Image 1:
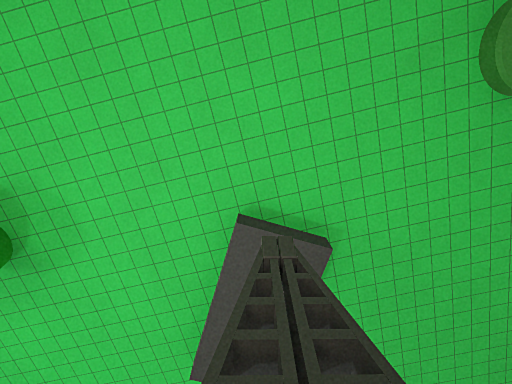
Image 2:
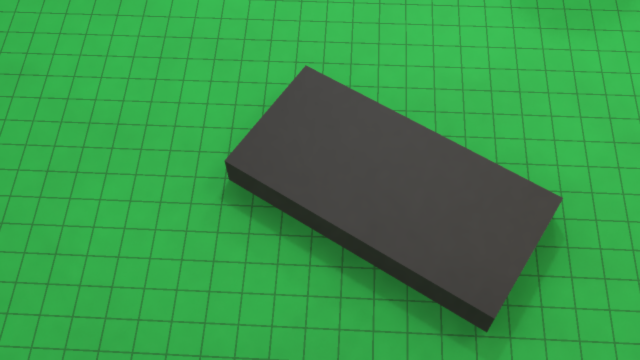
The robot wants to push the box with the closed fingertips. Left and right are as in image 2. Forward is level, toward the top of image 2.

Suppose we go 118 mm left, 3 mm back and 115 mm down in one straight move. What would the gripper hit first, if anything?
Nothing
